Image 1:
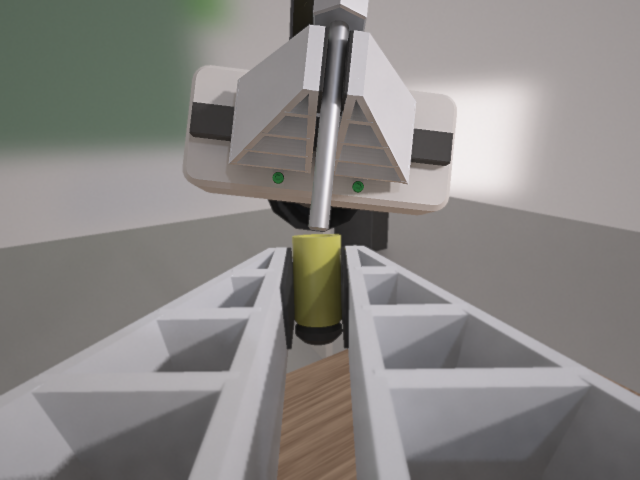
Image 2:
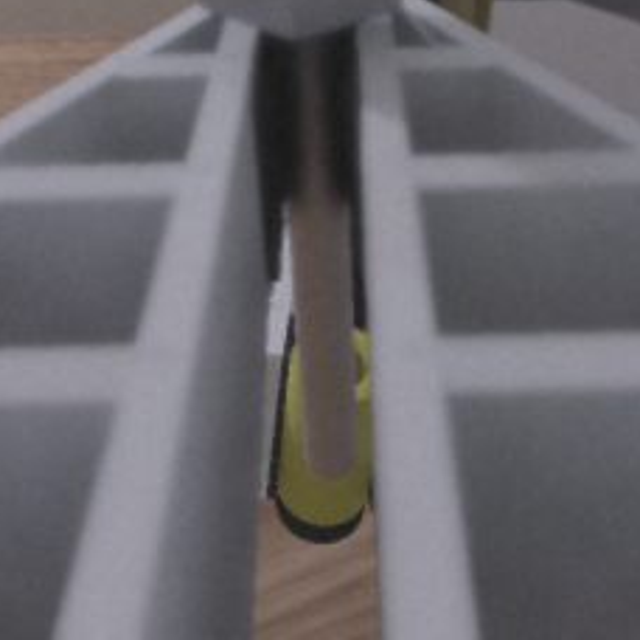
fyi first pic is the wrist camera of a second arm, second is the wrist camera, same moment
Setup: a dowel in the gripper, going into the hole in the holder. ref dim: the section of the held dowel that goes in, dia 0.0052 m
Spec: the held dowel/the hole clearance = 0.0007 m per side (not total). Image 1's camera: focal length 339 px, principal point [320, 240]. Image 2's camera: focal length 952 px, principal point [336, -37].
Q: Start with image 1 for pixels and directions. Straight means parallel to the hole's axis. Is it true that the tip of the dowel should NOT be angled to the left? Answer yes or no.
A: yes
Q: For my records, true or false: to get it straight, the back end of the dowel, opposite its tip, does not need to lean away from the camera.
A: True
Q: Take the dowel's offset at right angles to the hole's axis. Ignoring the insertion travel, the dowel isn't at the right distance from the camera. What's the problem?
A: It's too far from the camera.
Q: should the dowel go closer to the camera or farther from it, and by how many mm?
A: closer to the camera, 13 mm
